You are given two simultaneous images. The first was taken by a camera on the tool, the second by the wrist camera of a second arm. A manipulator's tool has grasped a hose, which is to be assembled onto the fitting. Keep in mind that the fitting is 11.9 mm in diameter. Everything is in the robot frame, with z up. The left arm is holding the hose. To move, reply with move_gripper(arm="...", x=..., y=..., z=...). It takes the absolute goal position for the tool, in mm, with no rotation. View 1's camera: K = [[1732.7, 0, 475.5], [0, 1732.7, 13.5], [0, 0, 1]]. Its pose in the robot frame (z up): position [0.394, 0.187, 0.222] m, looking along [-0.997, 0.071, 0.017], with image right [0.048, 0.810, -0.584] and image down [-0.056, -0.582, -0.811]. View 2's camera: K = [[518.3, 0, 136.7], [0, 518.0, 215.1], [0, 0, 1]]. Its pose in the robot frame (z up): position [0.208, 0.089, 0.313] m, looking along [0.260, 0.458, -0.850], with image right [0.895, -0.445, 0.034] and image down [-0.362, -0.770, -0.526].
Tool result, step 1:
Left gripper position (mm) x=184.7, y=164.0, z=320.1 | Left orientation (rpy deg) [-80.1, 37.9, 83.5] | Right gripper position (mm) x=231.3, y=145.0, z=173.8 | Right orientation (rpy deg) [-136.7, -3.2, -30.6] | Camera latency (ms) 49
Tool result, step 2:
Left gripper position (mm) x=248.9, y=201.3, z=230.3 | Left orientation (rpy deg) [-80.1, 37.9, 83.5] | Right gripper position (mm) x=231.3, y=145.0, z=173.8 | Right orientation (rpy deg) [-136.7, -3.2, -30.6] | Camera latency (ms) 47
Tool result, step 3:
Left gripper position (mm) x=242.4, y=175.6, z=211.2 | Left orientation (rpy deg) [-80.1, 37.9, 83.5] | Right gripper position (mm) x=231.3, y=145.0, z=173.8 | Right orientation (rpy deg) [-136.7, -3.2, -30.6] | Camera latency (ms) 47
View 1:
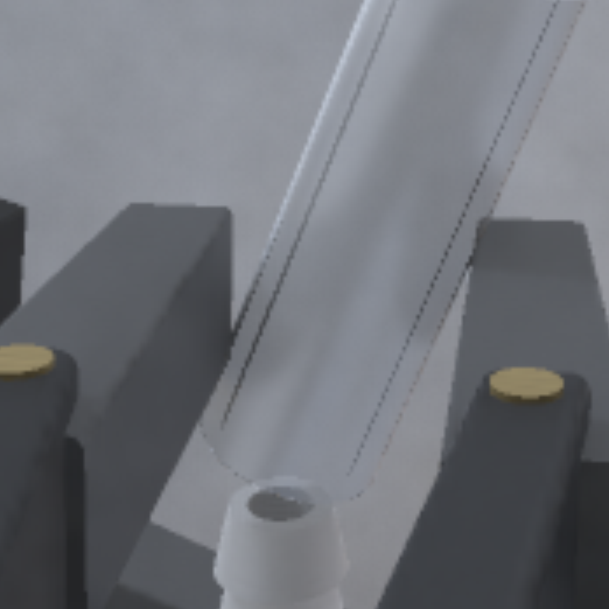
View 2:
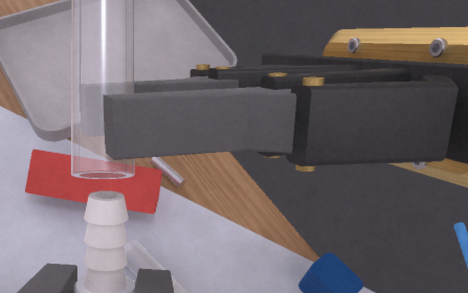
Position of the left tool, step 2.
x=248.9, y=201.3, z=230.3

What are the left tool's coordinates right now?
x=242.4, y=175.6, z=211.2

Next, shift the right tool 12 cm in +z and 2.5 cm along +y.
move_gripper(arm="right", x=231.3, y=170.0, z=293.8)

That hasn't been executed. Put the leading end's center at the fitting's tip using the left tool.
move_gripper(arm="left", x=241.7, y=171.9, z=207.2)
